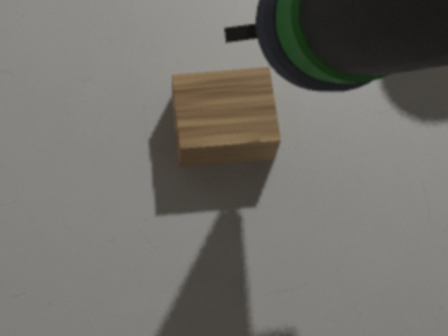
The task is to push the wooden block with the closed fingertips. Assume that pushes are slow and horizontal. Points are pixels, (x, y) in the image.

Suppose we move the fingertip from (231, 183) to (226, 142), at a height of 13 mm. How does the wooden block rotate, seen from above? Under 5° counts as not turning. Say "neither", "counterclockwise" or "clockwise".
neither

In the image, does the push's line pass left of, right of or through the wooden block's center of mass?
Through it

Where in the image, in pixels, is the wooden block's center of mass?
(224, 117)

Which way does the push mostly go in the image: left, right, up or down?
up
